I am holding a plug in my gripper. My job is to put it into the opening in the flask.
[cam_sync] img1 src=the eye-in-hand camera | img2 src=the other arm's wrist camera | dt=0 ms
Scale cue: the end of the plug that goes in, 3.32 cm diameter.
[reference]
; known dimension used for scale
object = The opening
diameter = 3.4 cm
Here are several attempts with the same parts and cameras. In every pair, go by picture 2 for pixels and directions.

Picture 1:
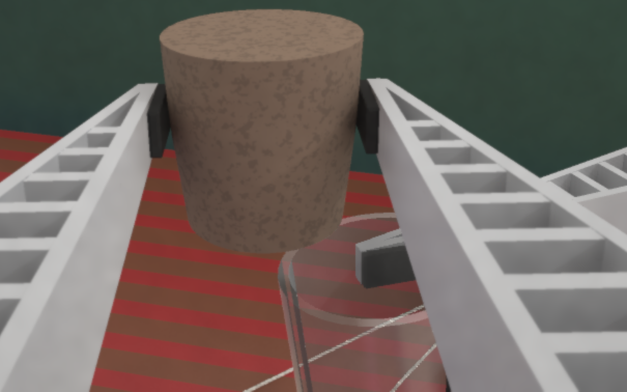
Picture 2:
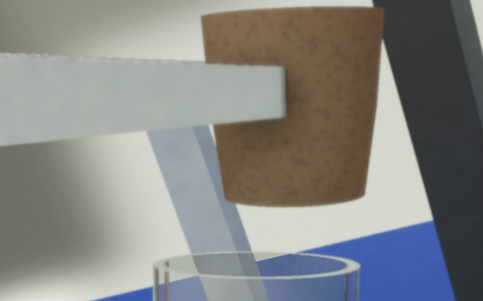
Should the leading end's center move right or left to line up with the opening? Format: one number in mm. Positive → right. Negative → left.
-7

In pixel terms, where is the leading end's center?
(294, 194)

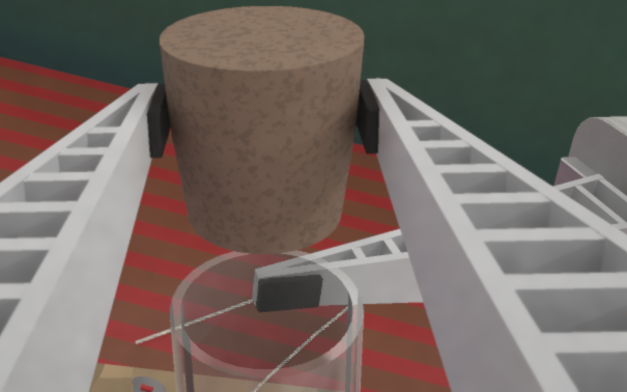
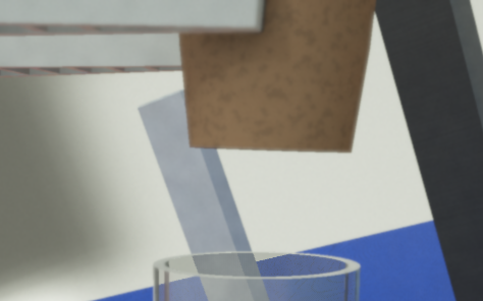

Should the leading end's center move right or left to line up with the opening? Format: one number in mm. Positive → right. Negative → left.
-2

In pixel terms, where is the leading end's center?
(270, 150)
